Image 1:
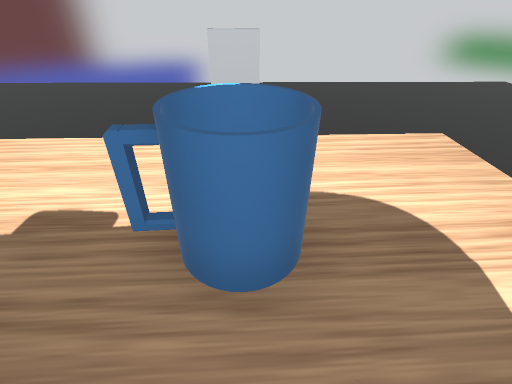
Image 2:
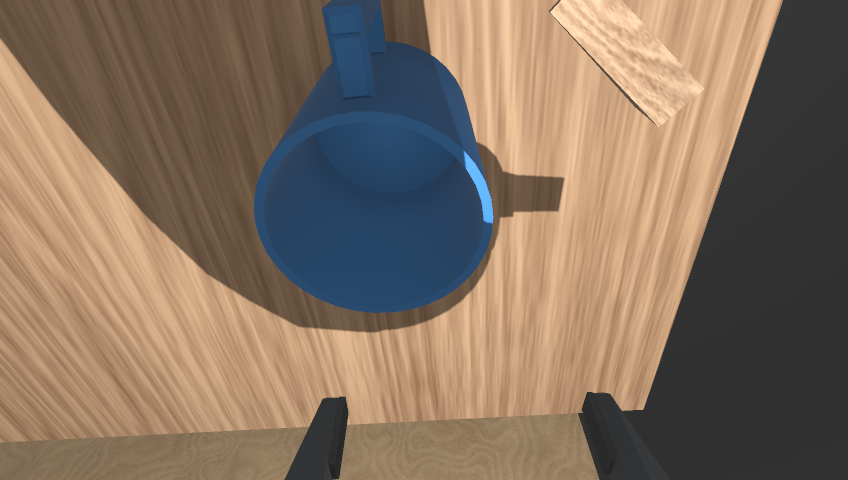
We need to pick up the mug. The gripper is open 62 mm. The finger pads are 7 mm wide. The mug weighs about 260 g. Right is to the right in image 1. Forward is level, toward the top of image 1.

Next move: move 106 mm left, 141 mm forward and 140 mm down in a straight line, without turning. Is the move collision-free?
Yes
